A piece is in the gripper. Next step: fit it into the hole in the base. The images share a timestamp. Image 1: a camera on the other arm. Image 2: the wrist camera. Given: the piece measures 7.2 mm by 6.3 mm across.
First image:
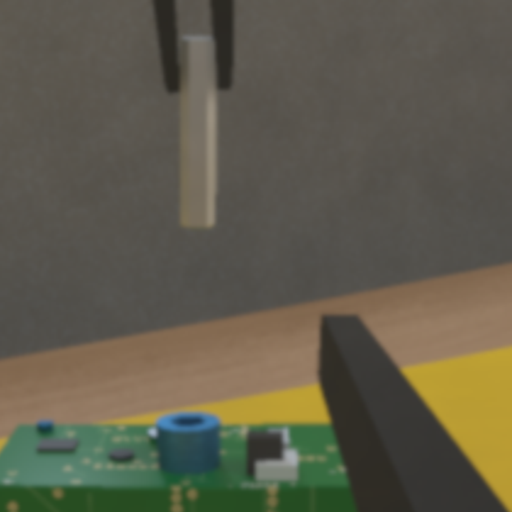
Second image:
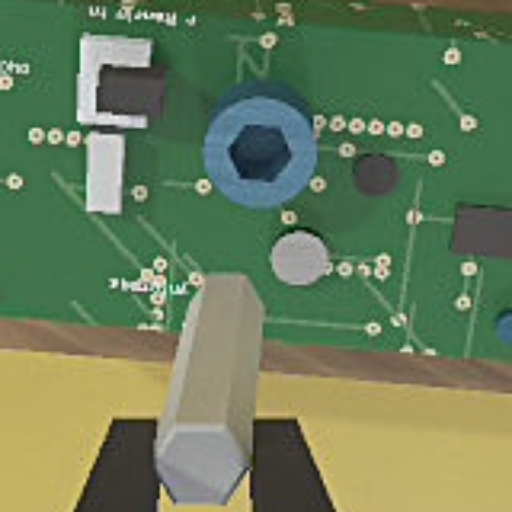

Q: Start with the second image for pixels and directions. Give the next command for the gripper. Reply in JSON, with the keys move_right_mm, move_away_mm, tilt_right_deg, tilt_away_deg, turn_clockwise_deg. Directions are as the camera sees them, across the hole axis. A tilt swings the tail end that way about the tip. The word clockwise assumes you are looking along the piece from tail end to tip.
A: {"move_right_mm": 3.0, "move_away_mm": -2.3, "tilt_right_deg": 2, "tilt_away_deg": 6, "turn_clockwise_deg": 5}
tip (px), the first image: [197, 225]
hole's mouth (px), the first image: [188, 421]
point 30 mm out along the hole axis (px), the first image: [184, 282]
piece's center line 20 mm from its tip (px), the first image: [197, 130]
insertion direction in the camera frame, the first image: [0.03, 0.99, 0.16]
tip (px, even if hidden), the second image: [226, 304]
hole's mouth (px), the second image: [260, 153]
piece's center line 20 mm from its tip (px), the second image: [214, 376]
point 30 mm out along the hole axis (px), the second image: [259, 240]
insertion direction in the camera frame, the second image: [0.04, -0.42, 0.91]
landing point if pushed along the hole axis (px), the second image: [235, 170]
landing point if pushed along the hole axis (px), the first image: [202, 417]
